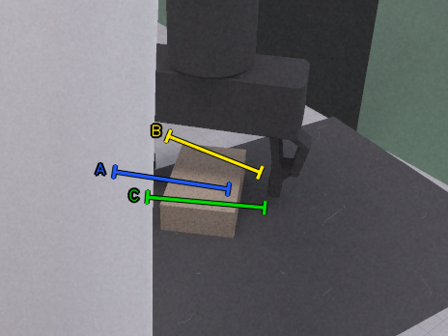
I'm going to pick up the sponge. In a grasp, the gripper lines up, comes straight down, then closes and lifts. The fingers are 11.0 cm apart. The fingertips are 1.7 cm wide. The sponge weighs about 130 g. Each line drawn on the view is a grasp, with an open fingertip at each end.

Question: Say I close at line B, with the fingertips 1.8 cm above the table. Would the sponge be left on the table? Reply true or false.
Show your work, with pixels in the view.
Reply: Open fingertips: (168, 136) and (260, 172)
Way in: clear.
The fingers overlap it by 0.9 cm from their tips.
They meet a corner or a slope.
That's too steep for friction to hold.
Answer: true
